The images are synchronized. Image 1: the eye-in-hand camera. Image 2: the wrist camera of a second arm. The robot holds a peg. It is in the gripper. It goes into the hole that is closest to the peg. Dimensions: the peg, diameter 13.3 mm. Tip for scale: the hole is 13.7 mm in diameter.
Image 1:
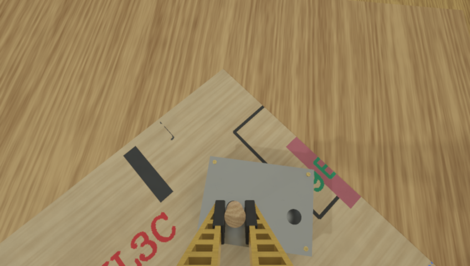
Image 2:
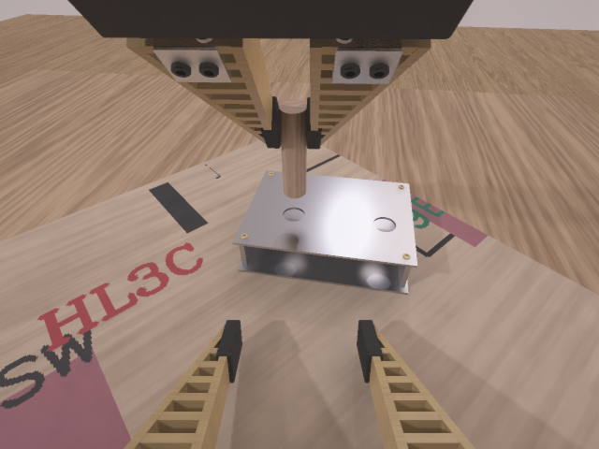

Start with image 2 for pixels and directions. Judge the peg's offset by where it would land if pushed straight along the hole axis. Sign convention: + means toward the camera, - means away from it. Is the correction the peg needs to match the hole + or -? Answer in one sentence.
The correction is -.
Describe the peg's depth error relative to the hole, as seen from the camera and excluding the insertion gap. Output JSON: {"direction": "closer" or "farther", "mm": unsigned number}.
{"direction": "closer", "mm": 2}
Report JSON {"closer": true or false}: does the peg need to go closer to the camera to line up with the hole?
{"closer": false}
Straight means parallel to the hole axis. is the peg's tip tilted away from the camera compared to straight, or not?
yes
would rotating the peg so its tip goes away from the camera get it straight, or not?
no
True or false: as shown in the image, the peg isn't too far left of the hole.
True
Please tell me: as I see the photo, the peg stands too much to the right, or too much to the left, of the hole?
Too much to the right
